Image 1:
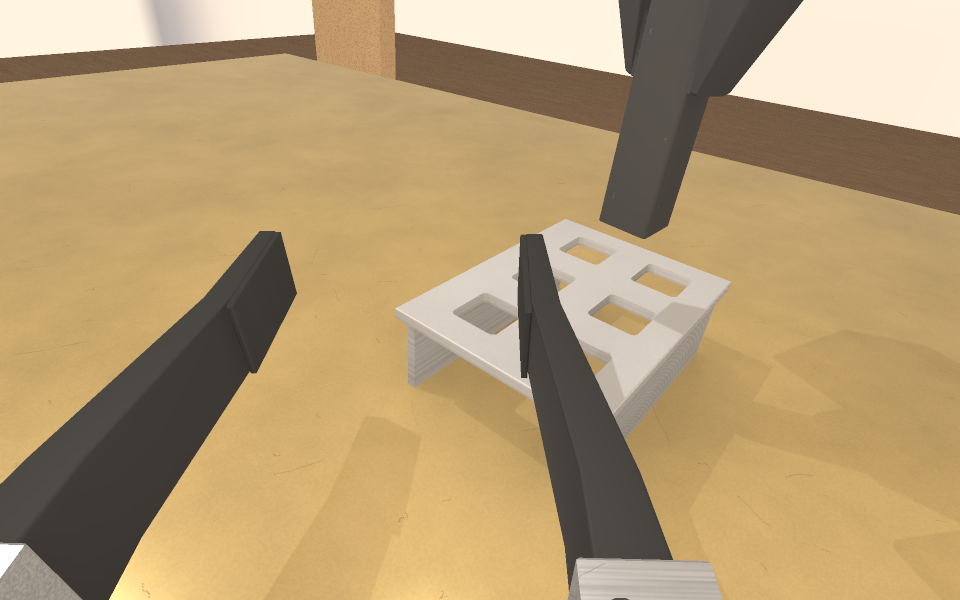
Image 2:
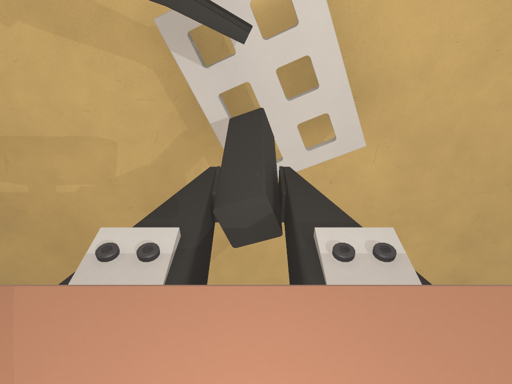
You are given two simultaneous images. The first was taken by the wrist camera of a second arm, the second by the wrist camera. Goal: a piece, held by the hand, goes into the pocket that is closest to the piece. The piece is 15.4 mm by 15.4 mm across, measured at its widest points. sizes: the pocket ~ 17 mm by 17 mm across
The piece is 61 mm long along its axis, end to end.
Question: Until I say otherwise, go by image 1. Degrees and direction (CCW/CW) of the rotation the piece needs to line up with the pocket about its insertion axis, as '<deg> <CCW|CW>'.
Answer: 3 CCW
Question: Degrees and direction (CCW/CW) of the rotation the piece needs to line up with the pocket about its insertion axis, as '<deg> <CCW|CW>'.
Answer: 3 CCW
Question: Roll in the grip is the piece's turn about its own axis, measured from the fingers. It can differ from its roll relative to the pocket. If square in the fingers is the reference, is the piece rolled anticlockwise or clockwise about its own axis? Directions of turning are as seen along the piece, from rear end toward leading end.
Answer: anticlockwise
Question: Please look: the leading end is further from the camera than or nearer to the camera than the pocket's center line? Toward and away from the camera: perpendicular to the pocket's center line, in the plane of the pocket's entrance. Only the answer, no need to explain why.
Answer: further
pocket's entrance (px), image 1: (622, 313)
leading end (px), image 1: (633, 222)
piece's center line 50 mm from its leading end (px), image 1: (685, 36)
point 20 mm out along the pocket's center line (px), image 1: (637, 258)
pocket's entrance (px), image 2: (240, 103)
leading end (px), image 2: (252, 129)
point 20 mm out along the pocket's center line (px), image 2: (239, 119)
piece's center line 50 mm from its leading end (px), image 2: (249, 198)
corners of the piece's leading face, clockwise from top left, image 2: (228, 118), (263, 106), (275, 139), (241, 149)
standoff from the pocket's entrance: 29 mm
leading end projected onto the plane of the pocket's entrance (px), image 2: (251, 105)
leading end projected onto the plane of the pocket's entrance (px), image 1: (613, 303)
